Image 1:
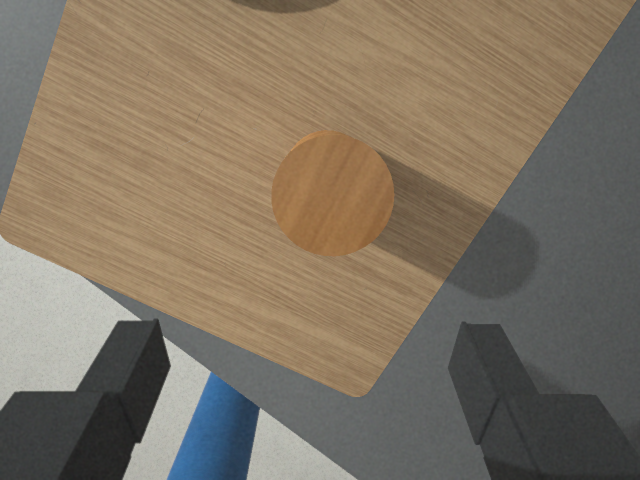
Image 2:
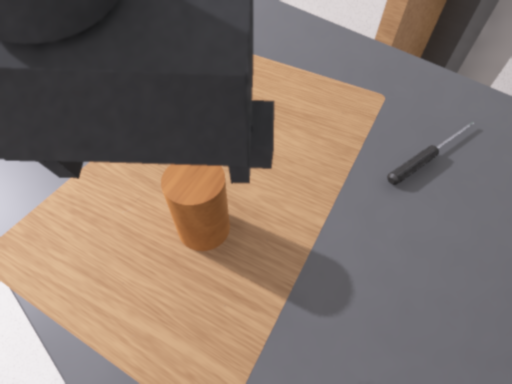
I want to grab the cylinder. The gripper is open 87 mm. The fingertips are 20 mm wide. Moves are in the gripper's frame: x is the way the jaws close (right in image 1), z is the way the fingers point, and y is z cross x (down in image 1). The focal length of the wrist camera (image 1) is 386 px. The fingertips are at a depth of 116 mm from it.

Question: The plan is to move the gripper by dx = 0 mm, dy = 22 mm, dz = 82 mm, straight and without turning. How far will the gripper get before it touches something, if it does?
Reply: All the way

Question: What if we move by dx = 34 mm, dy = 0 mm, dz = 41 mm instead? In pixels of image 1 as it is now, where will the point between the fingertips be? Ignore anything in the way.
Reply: (397, 265)

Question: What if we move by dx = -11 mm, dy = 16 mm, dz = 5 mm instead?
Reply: (276, 364)

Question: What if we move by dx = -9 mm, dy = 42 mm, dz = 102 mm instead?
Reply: (295, 260)

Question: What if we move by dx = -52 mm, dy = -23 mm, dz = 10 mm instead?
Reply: (131, 260)

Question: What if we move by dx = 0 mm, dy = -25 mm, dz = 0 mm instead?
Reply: (311, 279)

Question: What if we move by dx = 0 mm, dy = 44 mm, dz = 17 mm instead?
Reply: (310, 389)

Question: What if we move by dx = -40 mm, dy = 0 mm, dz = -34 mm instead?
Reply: (132, 458)

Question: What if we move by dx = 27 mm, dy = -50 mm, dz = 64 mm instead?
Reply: (386, 121)
